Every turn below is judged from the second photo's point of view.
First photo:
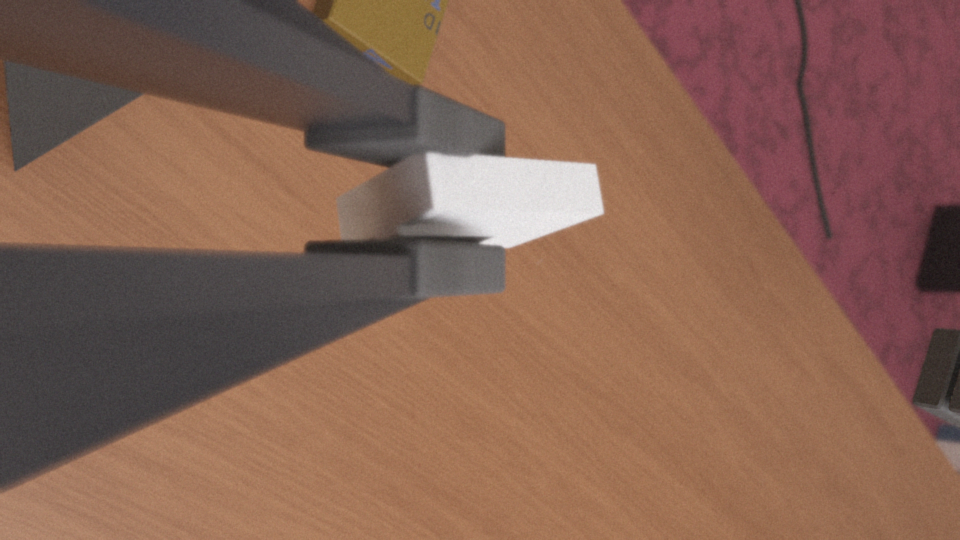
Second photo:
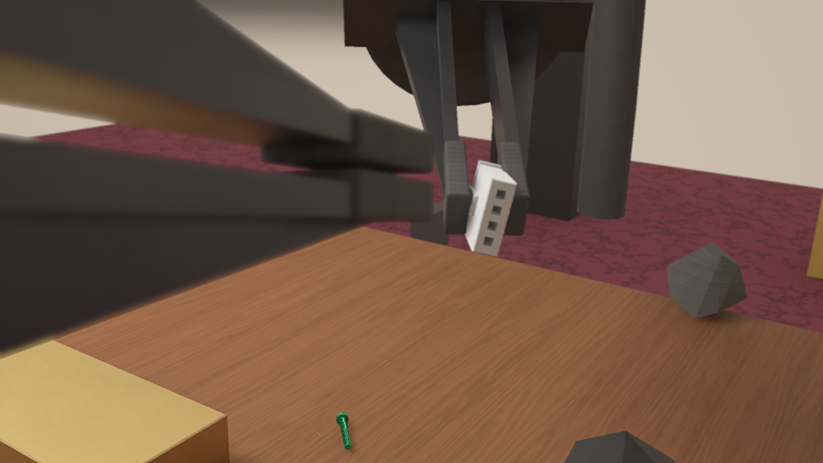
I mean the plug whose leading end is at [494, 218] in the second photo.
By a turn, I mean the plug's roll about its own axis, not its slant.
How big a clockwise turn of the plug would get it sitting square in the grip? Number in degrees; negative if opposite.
-12

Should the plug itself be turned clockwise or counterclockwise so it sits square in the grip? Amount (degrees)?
12 degrees counterclockwise

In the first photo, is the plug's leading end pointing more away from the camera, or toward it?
Away
